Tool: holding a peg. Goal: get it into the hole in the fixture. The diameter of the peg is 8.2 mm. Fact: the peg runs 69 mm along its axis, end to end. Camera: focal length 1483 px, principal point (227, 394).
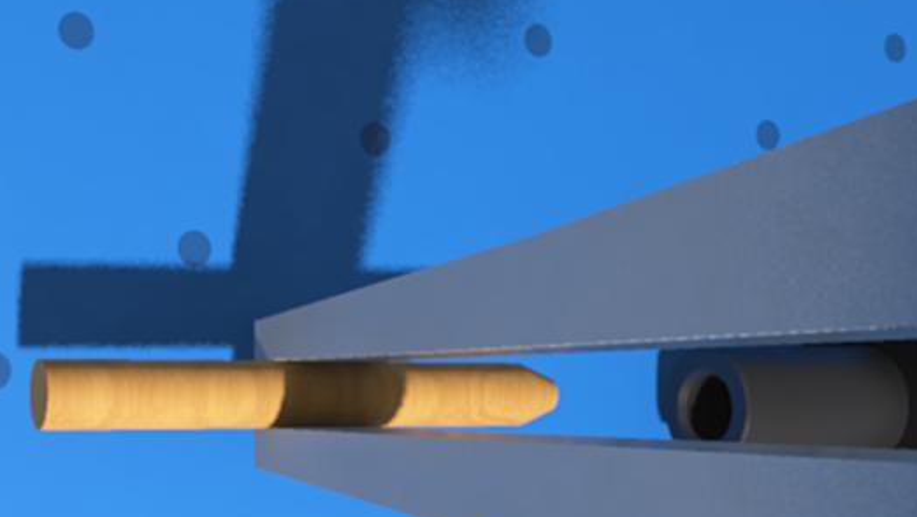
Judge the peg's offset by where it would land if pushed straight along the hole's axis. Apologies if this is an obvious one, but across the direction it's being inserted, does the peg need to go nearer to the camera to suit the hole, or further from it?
further
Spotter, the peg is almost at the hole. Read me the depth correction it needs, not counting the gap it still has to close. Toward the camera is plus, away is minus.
-4.1 mm
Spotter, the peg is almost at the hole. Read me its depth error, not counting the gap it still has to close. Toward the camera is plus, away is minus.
+4.1 mm
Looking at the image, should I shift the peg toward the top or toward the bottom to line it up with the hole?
Shift it toward the bottom of the image.
